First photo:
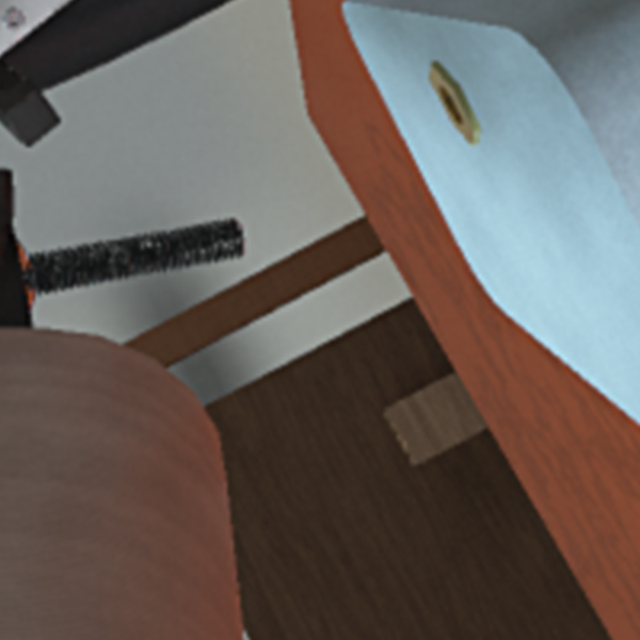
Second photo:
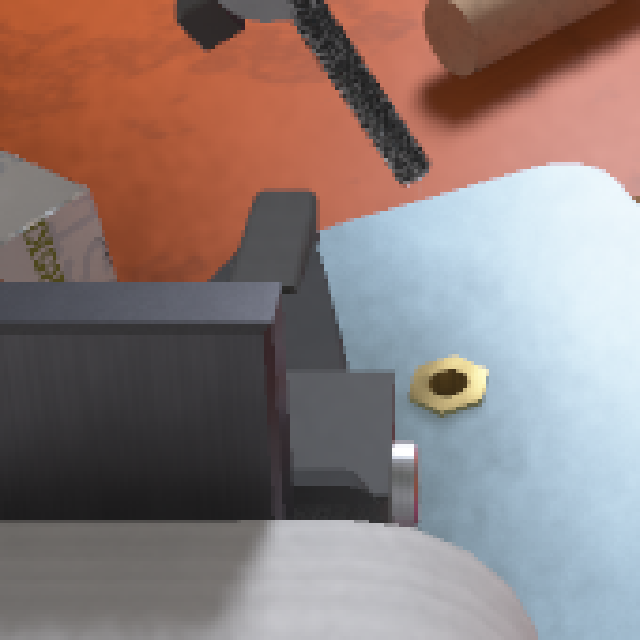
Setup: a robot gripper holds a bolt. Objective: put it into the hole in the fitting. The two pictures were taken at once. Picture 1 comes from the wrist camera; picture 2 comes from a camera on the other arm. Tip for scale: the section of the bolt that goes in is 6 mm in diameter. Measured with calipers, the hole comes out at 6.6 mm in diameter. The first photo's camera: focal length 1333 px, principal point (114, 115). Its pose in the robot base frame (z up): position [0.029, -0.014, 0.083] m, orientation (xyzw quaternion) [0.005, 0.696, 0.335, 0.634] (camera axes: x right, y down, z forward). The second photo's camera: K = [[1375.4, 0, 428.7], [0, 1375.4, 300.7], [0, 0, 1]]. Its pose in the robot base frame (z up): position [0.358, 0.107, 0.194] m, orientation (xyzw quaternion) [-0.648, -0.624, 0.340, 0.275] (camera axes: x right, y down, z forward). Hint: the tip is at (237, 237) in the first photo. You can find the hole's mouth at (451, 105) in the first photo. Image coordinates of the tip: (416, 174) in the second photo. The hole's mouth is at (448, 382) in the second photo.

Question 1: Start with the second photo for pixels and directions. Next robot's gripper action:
Tilt the bolt's back end 25 degrees right and 10 degrees closer to the camera, pivoting on its tip. Move the bolt 1.1 mm right and 6.6 mm closer to the camera. Then guide it straight in.
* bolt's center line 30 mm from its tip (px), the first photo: (31, 274)
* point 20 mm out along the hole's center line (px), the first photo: (328, 170)
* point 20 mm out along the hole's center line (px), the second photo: (436, 285)
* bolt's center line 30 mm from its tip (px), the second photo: (305, 7)
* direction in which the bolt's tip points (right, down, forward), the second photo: [0.52, 0.75, 0.42]
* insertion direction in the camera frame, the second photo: [0.10, 0.78, 0.62]
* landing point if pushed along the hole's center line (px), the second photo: (438, 357)
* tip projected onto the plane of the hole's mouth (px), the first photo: (466, 115)
